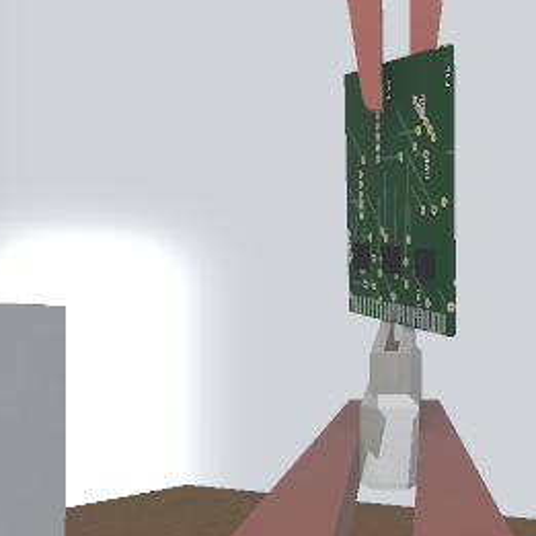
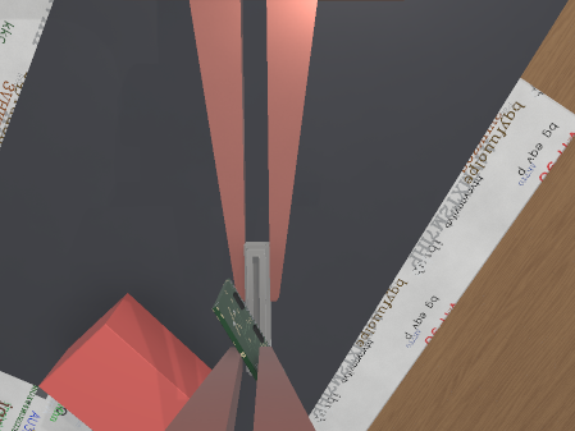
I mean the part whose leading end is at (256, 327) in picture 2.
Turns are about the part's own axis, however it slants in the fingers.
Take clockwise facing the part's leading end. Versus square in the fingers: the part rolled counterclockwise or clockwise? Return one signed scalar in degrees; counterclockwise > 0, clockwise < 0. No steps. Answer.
-29

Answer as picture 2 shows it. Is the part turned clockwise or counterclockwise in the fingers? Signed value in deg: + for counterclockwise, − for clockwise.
29

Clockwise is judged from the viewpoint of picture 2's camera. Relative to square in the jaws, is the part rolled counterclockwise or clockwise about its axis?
counterclockwise

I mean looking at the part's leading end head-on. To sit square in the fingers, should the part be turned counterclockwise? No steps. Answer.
yes
